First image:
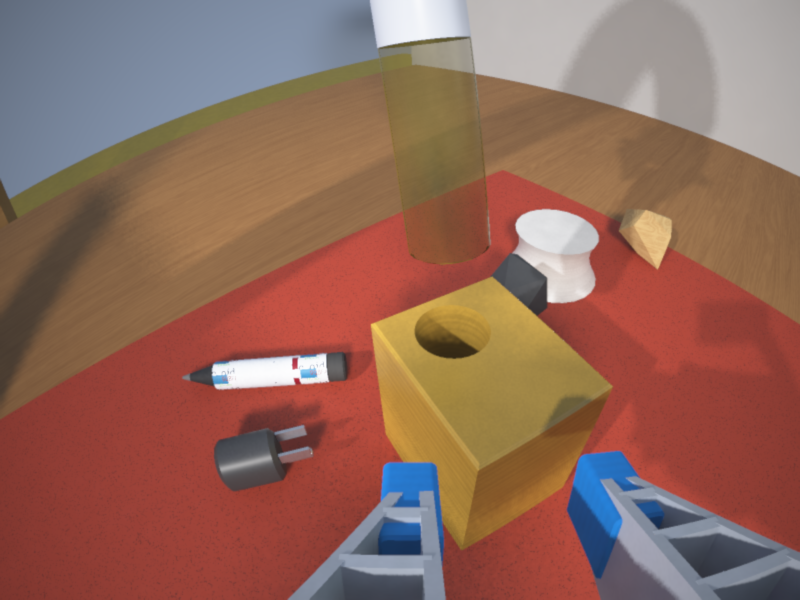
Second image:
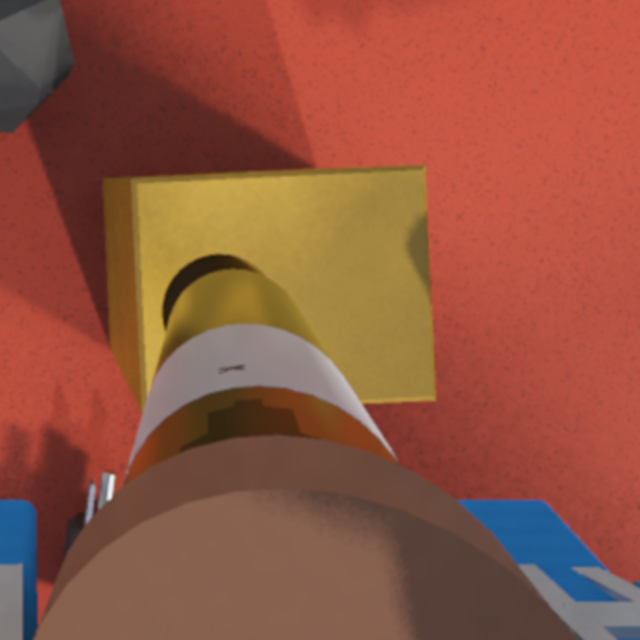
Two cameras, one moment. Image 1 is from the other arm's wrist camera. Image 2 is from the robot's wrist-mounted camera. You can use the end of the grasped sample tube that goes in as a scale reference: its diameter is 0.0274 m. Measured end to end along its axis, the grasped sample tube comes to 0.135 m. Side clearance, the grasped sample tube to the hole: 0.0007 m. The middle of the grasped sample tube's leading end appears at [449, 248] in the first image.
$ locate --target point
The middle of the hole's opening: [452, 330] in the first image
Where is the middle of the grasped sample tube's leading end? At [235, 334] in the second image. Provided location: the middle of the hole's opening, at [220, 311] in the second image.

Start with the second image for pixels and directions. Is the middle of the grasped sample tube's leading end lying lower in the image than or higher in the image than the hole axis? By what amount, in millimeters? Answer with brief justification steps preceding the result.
Tip at [235, 334], hole at [220, 311]
Gap along the axis ≈ 34.0 mm
Pushed straight in, it lands at [201, 309]
Its miss has a component of 2.1 px toward the top of the picture
Scale that way ≈ 4.06 px/mm
Offset = 2.1 / 4.06 = 0.5 mm
Answer: Higher, 0.5 mm

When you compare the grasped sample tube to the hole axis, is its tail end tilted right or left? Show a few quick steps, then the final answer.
Tip at [235, 334]
50 mm back along its center line: [244, 395]
If it were straight, that would be at [317, 395]
The difference has a component of 70.3 px left
At about 6.67 px/mm, that's 70.3 / 6.67 = 10.5 mm
Its tail end leans asin(10.5 / 50) = 12° that way, so its tip points right
Answer: Left

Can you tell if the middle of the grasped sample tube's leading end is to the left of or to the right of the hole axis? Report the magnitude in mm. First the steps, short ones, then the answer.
Tip at [235, 334], hole at [220, 311]
Gap along the axis ≈ 34.0 mm
Pushed straight in, it lands at [201, 309]
Its miss has a component of 18.5 px left
Scale that way ≈ 4.06 px/mm
Offset = 18.5 / 4.06 = 4.6 mm
Answer: Left, 4.6 mm

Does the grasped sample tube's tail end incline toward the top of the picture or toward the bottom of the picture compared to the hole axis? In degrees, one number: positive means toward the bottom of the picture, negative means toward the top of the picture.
0
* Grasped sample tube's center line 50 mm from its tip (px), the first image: [431, 96]
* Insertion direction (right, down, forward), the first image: [0.04, 0.75, 0.66]
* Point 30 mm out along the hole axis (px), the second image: [252, 333]
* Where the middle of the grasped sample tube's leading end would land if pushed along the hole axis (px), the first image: [447, 322]

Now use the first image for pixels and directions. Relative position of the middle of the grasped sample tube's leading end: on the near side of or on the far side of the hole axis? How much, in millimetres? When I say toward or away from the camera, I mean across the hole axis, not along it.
Far side, 4.2 mm

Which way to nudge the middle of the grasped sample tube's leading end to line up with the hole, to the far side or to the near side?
Near side
